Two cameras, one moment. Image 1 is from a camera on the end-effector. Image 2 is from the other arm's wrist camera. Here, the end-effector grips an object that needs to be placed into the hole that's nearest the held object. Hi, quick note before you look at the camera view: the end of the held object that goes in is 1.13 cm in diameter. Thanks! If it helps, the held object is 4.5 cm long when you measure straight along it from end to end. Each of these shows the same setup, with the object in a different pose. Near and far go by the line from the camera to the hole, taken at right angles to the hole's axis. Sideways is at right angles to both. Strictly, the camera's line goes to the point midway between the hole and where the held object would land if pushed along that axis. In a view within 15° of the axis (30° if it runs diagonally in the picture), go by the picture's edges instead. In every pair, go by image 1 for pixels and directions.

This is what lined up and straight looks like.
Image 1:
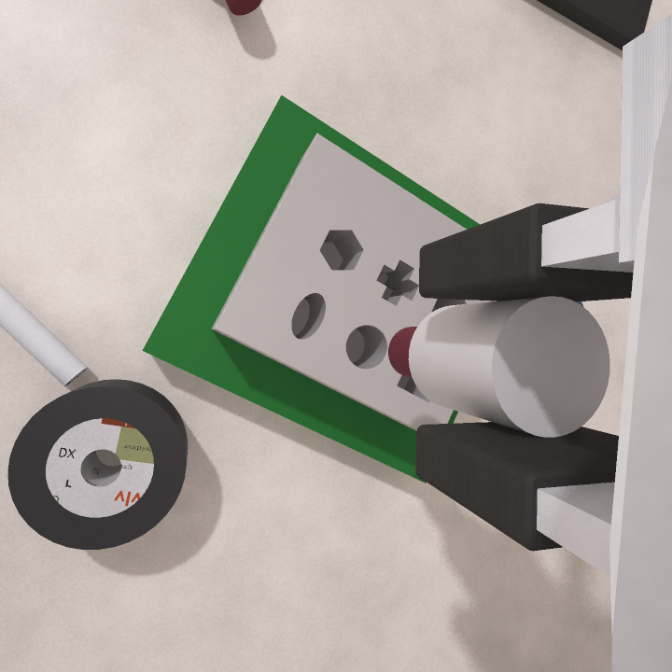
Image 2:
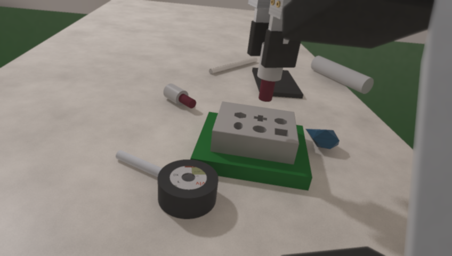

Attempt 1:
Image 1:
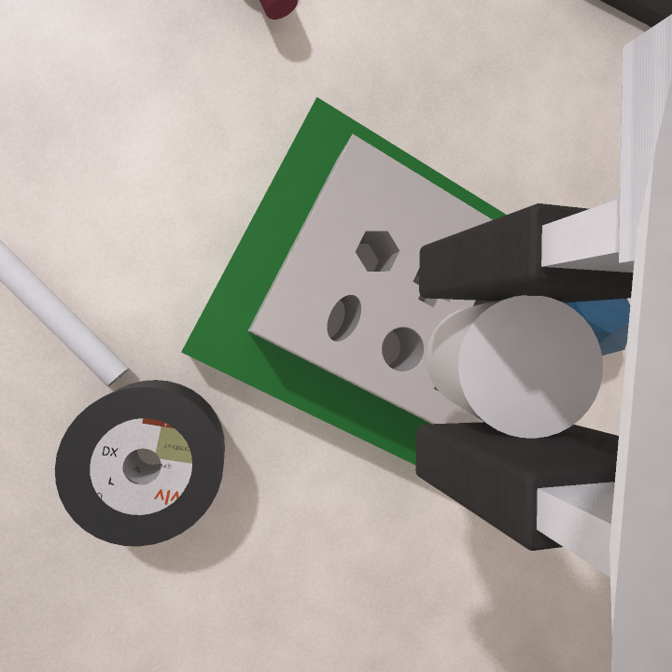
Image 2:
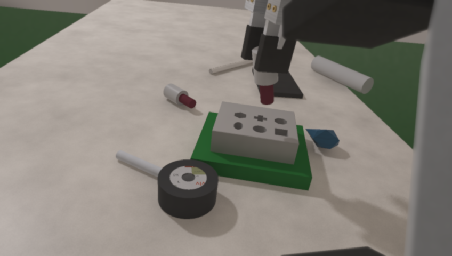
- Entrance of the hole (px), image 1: [403, 349]
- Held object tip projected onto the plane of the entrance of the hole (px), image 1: [411, 349]
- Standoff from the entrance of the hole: 26.3 mm

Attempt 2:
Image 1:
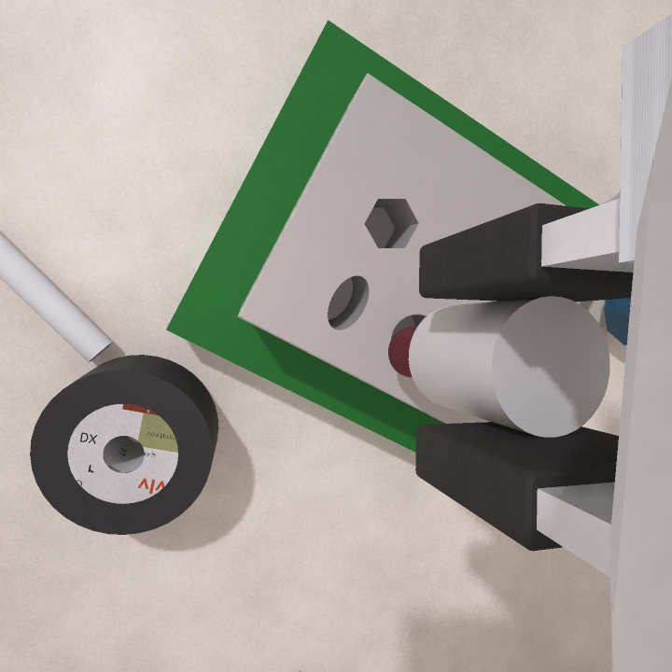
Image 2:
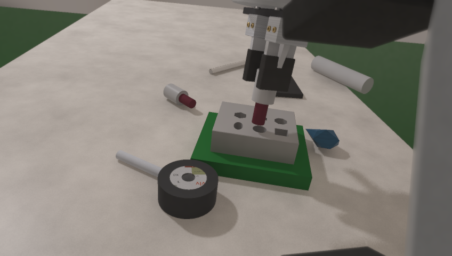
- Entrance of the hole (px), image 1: [416, 340]
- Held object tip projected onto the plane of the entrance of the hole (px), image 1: [401, 346]
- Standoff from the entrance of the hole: 6.9 mm

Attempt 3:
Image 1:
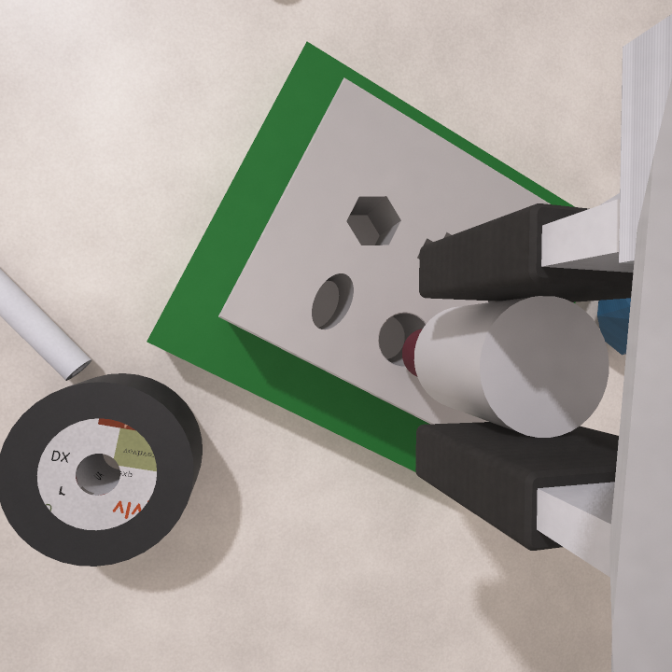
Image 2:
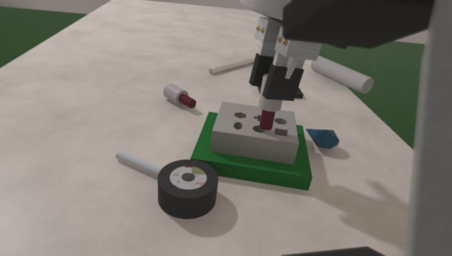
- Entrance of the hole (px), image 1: [404, 339]
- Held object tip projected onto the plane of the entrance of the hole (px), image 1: [420, 352]
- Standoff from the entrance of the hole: 3.0 mm

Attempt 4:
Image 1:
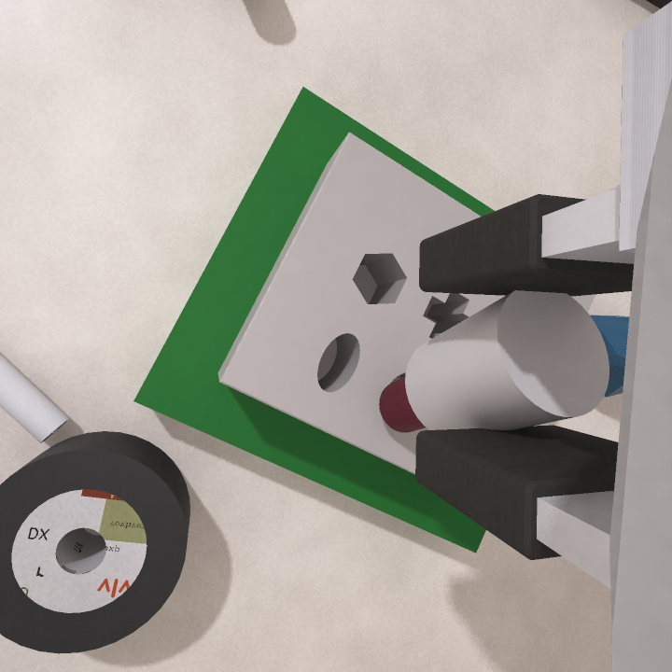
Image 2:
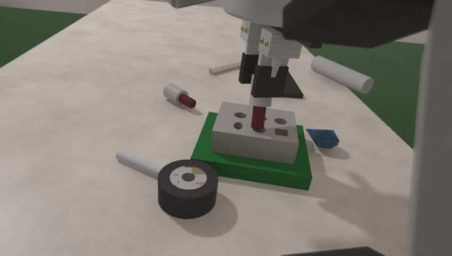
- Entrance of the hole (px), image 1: [411, 399]
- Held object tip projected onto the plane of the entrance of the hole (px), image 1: [397, 405]
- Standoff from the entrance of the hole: 2.0 mm
